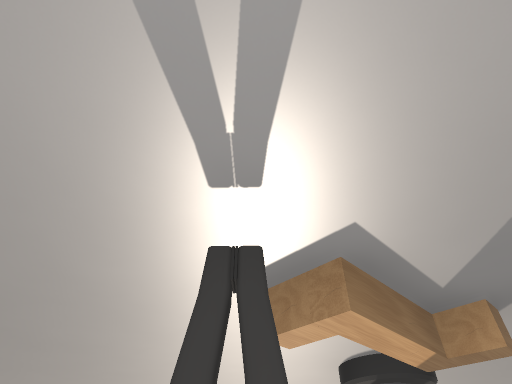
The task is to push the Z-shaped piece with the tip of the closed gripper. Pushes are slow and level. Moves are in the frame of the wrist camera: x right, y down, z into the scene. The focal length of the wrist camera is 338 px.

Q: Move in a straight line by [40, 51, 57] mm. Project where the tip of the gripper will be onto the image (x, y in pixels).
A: [311, 323]

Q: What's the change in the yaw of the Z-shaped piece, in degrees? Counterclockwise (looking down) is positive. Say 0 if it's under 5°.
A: 9
